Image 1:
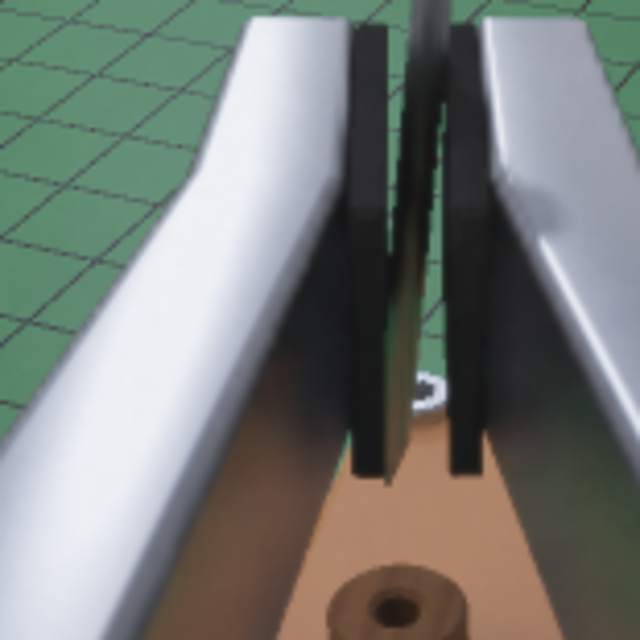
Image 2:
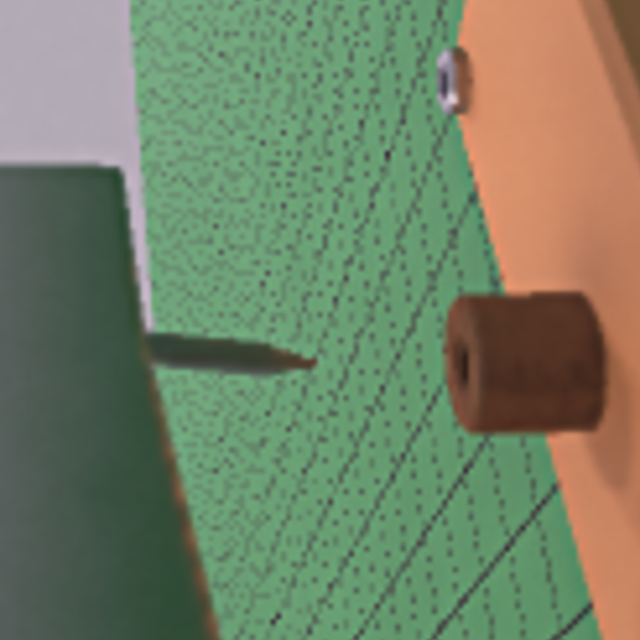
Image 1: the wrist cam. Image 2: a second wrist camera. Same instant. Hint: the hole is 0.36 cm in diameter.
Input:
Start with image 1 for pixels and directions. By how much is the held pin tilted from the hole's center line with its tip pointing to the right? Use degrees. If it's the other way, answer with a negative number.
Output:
-7.8
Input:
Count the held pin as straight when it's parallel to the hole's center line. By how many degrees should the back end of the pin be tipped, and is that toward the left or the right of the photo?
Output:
7.8°, toward the left.
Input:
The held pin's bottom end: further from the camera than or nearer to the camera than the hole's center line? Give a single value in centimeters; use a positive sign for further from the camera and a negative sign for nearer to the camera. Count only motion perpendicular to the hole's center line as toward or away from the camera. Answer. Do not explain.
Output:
0.0
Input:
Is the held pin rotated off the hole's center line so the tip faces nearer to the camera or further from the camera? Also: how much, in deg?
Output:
Nearer, 1.3 degrees
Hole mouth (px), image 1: (396, 607)
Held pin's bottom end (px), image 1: (387, 485)
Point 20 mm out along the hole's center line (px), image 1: (380, 391)
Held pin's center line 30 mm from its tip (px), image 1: (420, 120)
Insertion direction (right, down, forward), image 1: [0.05, 0.88, 0.47]
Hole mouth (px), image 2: (461, 364)
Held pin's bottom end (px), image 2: (315, 364)
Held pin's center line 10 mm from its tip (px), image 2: (188, 352)
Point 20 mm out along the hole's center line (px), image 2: (203, 371)
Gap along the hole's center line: 1.1 cm
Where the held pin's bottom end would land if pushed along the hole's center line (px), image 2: (459, 360)
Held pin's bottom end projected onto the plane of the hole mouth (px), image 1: (396, 603)
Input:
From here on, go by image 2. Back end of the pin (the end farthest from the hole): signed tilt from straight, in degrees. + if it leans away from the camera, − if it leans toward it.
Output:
-3.9°
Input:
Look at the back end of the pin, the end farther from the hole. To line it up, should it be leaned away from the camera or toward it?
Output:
Away
